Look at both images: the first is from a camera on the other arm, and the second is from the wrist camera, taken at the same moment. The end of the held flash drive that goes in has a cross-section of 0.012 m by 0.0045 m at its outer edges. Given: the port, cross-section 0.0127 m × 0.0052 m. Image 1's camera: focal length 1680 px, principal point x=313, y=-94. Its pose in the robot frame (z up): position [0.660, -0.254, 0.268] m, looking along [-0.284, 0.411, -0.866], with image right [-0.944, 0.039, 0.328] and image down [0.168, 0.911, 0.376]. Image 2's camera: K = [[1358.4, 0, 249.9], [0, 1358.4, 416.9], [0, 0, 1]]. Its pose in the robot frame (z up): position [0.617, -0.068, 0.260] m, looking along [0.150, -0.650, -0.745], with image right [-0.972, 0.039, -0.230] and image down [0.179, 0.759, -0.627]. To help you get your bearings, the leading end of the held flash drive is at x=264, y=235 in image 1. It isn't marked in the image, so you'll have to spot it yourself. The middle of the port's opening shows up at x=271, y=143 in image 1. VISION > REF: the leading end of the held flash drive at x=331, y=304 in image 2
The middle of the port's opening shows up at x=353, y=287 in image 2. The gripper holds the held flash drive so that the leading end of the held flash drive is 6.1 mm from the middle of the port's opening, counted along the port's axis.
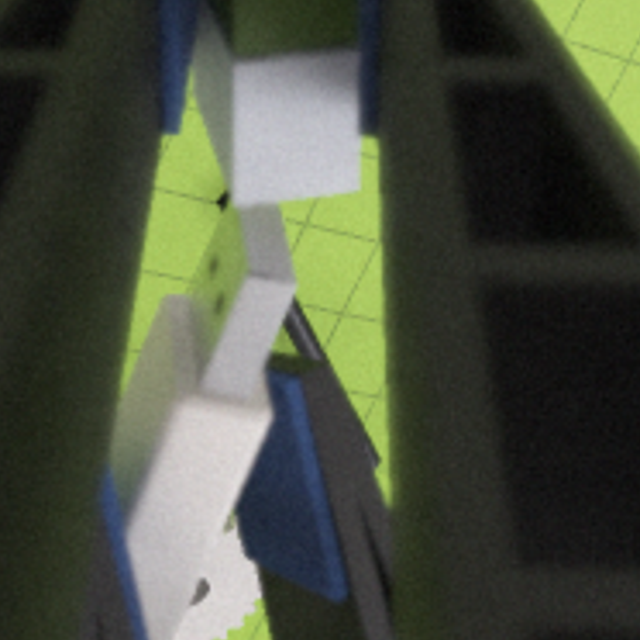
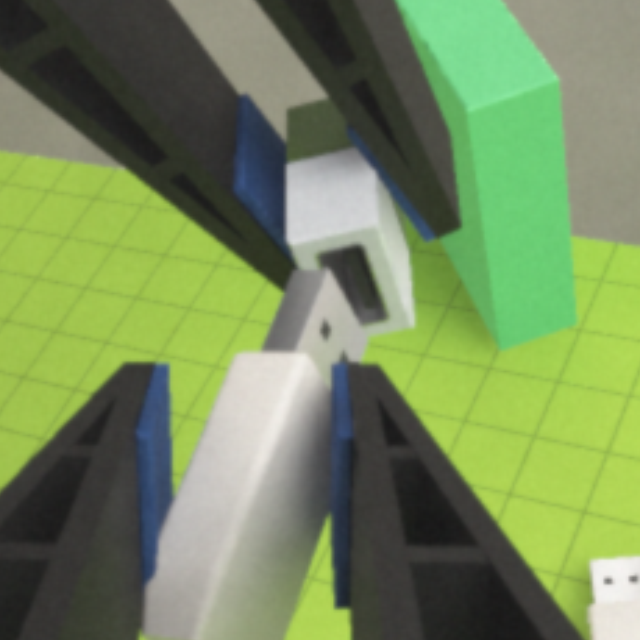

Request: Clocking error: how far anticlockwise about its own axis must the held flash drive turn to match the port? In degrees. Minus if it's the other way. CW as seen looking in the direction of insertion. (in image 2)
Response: -6

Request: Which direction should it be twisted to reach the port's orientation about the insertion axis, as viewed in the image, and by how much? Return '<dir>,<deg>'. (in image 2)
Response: clockwise,6

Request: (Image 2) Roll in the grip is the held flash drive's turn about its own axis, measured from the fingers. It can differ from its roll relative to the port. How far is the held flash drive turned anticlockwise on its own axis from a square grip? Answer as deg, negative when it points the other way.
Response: +24

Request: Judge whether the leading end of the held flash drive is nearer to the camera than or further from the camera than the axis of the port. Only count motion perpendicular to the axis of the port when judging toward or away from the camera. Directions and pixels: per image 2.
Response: Nearer

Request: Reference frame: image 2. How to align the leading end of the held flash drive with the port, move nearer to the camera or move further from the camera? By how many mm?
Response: Further, 4 mm

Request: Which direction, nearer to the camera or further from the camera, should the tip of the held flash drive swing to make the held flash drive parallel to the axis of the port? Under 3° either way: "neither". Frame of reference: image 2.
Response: Further

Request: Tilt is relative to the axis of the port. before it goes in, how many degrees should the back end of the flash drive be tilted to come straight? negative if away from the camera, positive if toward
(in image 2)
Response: +6°

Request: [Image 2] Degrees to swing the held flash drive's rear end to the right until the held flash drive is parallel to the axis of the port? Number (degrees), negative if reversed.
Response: +19

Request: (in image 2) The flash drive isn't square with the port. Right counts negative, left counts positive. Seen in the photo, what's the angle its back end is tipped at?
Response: 19°
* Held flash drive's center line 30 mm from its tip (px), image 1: x=149, y=511
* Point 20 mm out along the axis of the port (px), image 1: x=269, y=336
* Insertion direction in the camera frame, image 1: [0.02, -0.91, -0.41]
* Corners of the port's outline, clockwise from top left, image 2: x=315, y=254, x=361, y=243, x=389, y=319, x=345, y=328
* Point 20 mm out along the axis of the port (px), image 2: x=360, y=426
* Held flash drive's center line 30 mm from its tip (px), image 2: x=240, y=541
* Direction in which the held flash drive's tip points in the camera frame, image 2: [0.33, -0.81, 0.49]
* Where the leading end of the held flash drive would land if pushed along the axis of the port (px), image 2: x=330, y=264
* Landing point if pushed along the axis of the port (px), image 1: x=265, y=172

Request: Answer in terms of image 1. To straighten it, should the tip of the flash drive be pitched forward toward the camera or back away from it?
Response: The tip should be pitched forward toward the camera.

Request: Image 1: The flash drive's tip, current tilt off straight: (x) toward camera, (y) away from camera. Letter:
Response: y
